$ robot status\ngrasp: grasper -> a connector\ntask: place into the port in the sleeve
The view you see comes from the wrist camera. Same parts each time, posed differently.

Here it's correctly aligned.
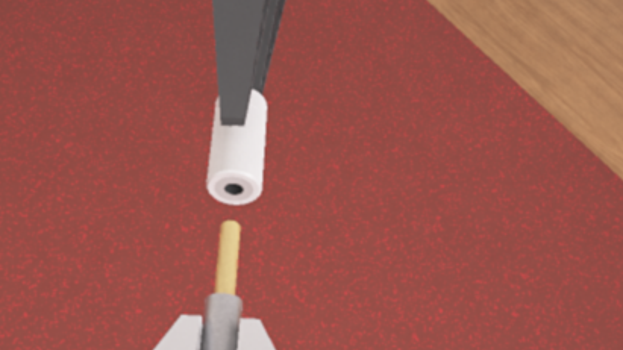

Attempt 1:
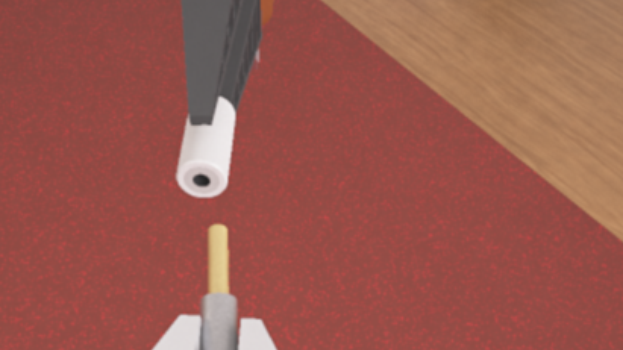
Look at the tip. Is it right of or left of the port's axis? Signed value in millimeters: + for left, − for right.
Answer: -5.0

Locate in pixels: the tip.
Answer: (217, 228)

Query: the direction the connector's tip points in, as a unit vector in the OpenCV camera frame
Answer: [-0.04, -0.86, 0.51]

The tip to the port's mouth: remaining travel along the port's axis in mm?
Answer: 17.3 mm

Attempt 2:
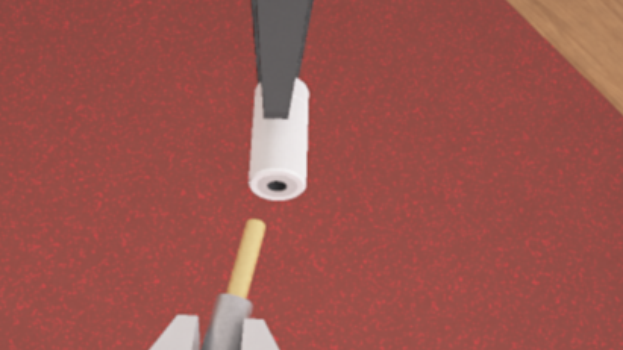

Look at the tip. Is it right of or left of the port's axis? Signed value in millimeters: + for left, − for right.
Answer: 3.7

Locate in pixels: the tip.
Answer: (256, 222)

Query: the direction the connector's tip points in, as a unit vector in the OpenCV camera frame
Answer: [0.24, -0.90, 0.36]

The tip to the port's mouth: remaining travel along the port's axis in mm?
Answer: 8.1 mm

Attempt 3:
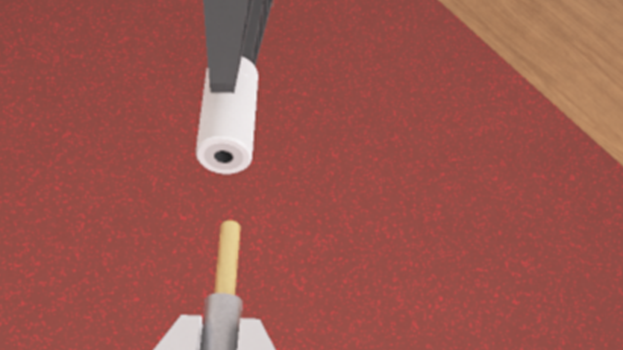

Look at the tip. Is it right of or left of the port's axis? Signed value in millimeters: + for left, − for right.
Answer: -2.8

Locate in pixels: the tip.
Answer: (230, 224)

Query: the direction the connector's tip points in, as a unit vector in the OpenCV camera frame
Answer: [0.06, -0.89, 0.45]

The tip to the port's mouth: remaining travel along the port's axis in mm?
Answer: 13.9 mm

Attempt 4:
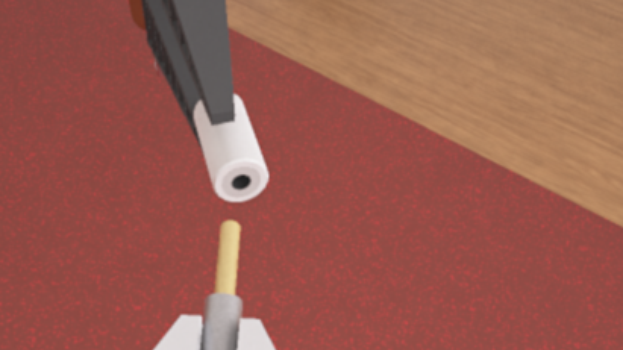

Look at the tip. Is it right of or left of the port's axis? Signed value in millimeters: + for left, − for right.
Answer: 4.6

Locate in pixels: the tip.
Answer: (230, 224)

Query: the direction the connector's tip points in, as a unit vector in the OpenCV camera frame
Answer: [0.06, -0.89, 0.45]

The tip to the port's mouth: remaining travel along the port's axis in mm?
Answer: 6.8 mm

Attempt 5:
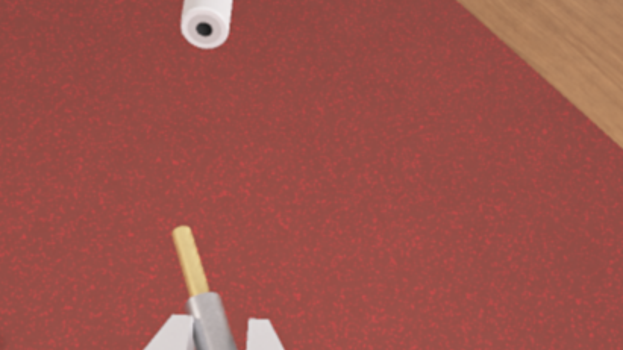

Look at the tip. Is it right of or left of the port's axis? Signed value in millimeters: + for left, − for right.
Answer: -0.9

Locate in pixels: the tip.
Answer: (180, 230)

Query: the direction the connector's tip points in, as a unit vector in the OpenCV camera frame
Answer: [-0.29, -0.84, 0.47]

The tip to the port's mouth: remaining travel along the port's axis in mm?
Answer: 56.2 mm

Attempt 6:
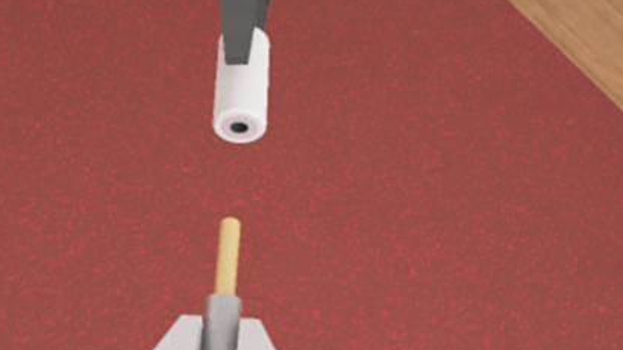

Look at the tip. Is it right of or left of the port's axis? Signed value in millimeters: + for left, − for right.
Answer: 0.6

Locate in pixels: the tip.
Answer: (230, 220)

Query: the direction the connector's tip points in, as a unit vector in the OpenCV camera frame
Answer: [0.06, -0.92, 0.40]

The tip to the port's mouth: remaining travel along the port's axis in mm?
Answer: 24.4 mm

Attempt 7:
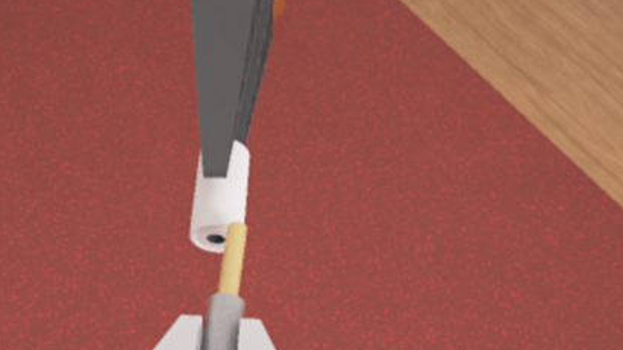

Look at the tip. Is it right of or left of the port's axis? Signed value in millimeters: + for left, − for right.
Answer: -4.3

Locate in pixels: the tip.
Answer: (237, 225)

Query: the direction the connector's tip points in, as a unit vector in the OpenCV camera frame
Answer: [0.11, -0.89, 0.45]

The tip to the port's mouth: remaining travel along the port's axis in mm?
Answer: 1.7 mm
